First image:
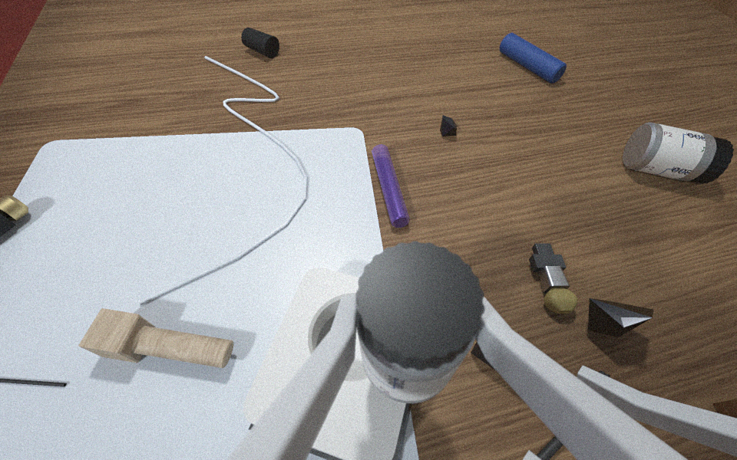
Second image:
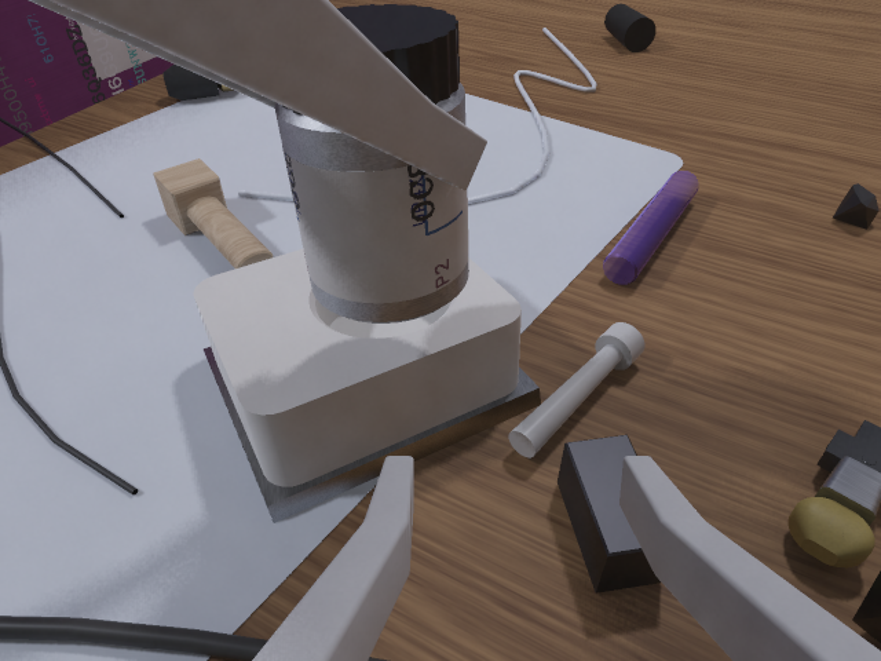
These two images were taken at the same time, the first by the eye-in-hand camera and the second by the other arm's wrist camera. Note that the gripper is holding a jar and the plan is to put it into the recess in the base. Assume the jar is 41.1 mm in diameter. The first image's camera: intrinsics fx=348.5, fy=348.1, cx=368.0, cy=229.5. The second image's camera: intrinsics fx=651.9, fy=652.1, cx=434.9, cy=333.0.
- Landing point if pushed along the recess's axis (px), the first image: [404, 369]

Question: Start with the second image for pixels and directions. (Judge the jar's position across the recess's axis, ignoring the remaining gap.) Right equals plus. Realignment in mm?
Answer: -2 mm
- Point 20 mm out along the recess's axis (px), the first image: [349, 320]
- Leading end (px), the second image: [390, 280]
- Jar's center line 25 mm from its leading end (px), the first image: [411, 335]
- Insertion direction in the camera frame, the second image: [0.05, 0.78, 0.63]
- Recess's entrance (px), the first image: [352, 333]
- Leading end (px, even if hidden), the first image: [407, 354]
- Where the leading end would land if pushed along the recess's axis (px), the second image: [399, 354]

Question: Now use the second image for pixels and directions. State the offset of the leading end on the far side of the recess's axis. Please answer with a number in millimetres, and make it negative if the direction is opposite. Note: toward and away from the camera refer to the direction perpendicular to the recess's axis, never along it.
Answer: -33

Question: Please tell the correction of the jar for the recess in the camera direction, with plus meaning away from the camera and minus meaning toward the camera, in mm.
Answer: +33 mm
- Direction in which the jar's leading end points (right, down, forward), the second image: [0.05, 0.78, 0.62]
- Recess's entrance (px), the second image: [383, 291]
